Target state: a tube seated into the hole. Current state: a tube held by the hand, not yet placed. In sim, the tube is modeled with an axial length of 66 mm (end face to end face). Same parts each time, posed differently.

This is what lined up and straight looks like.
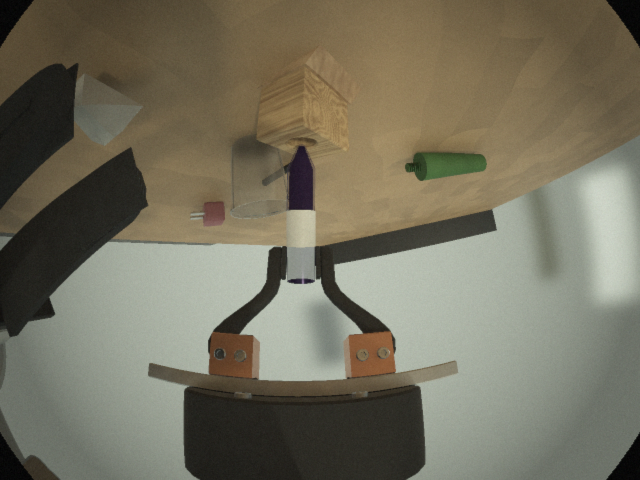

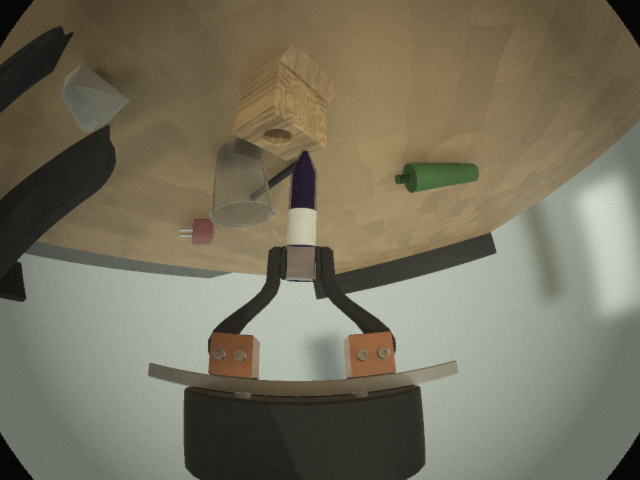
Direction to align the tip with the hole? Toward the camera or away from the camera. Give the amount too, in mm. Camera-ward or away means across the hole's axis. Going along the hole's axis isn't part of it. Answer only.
toward, 8 mm
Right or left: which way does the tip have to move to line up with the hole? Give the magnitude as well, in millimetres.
left, 14 mm
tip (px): (305, 150)
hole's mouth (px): (277, 138)
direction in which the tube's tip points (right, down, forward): [0.02, -0.99, 0.12]

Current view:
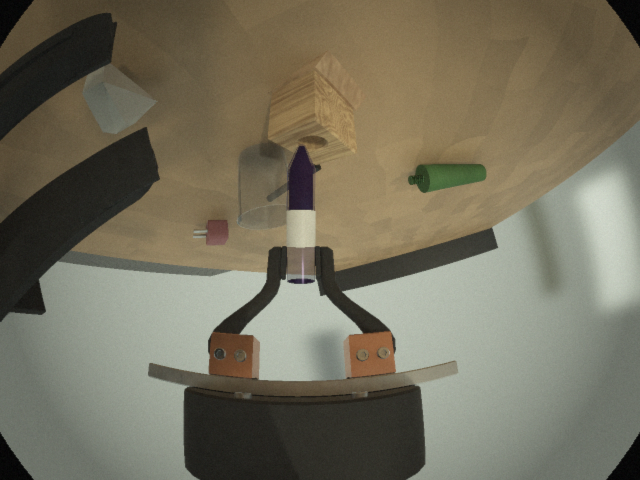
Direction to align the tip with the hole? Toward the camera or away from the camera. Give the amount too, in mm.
away, 2 mm
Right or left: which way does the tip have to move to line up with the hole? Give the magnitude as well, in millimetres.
right, 5 mm
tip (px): (301, 145)
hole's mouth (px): (312, 144)
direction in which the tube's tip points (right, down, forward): [0.00, -1.00, -0.02]

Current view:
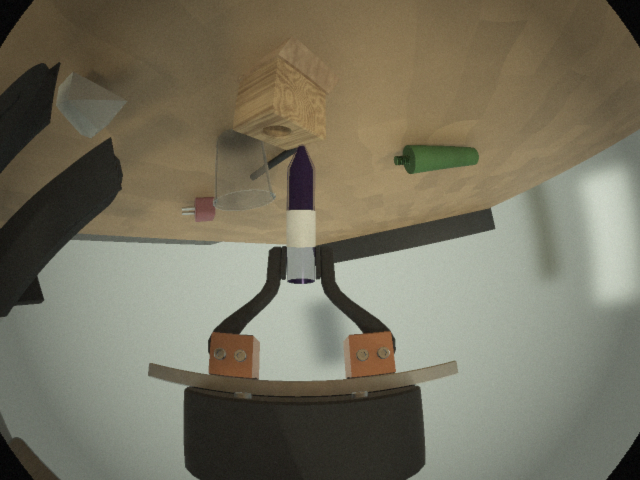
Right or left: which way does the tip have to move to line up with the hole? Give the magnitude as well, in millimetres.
left, 13 mm
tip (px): (301, 145)
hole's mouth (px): (276, 132)
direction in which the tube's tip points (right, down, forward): [0.00, -1.00, -0.02]

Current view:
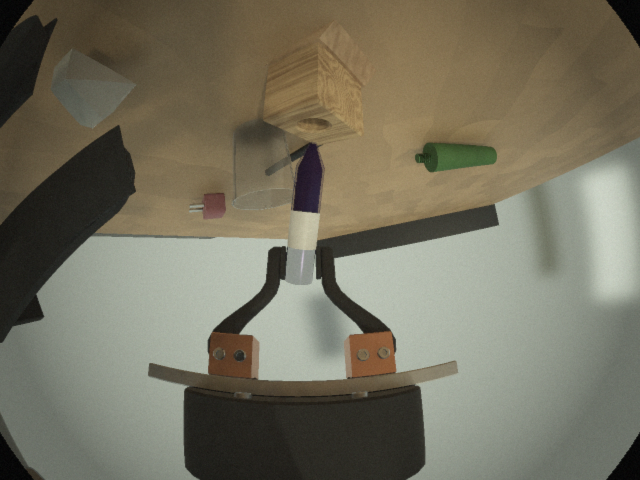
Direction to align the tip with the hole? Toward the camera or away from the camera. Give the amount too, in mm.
toward, 8 mm
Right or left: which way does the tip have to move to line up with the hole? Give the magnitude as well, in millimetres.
0 mm
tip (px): (313, 142)
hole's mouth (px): (313, 126)
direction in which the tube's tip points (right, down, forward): [0.11, -0.99, -0.13]

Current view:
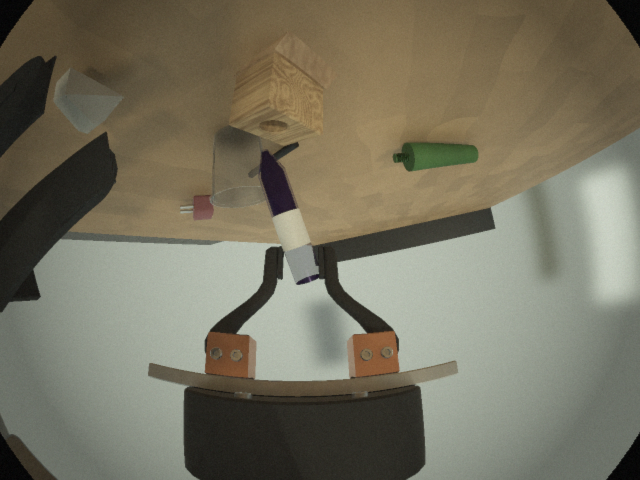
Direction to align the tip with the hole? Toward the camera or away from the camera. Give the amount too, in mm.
toward, 1 mm
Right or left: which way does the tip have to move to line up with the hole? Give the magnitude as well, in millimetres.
right, 4 mm
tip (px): (264, 150)
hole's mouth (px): (273, 127)
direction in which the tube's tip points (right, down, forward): [-0.33, -0.94, -0.07]

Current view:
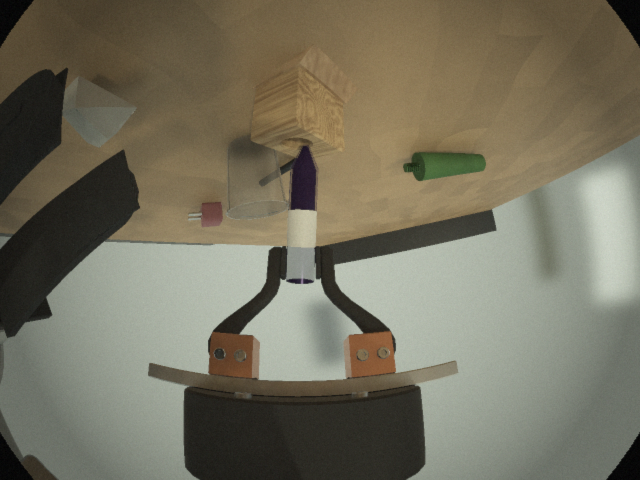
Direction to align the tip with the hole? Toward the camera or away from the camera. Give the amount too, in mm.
toward, 1 mm
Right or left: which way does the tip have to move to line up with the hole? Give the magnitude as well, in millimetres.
left, 5 mm
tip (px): (305, 145)
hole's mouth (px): (296, 144)
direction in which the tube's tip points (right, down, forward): [0.04, -1.00, -0.02]

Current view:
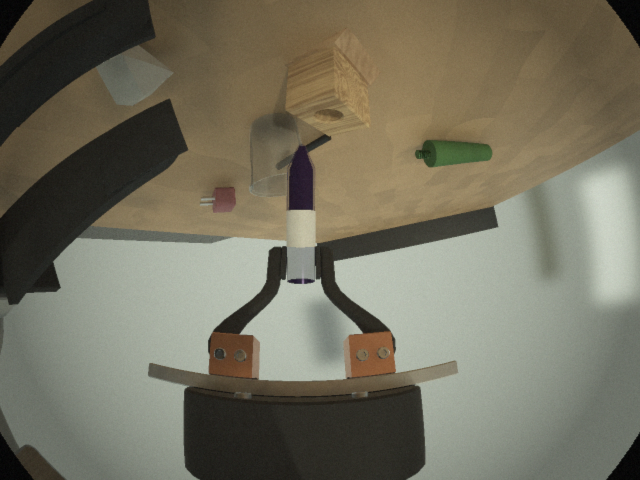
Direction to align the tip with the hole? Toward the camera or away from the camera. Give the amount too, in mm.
away, 1 mm
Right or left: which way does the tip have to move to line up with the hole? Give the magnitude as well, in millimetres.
right, 13 mm
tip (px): (301, 145)
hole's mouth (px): (328, 116)
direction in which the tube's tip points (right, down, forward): [0.00, -1.00, -0.02]
